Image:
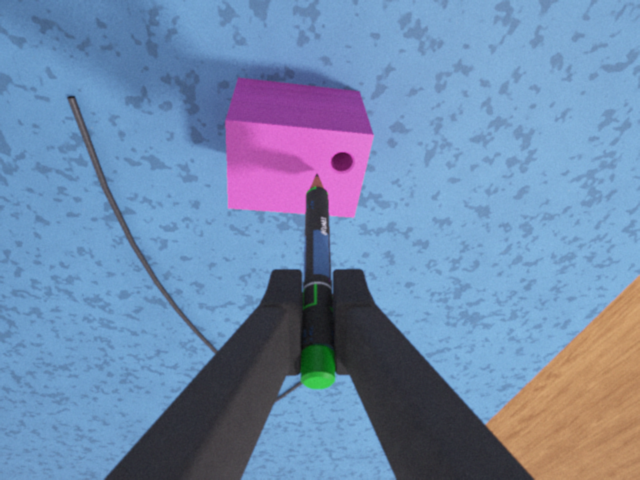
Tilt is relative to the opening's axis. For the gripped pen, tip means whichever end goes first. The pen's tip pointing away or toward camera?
toward
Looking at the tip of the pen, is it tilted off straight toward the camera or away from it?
Toward
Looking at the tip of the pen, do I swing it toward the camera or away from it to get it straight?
Away
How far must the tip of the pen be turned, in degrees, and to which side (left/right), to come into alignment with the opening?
3 degrees, left
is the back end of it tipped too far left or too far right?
left
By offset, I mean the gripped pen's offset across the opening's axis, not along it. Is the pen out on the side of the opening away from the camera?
Yes
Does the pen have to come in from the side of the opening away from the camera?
Yes
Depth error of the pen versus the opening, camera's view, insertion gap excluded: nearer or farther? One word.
farther
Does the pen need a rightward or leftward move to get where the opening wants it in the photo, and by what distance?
Rightward, 12 mm
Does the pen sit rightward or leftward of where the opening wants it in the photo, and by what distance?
Leftward, 12 mm
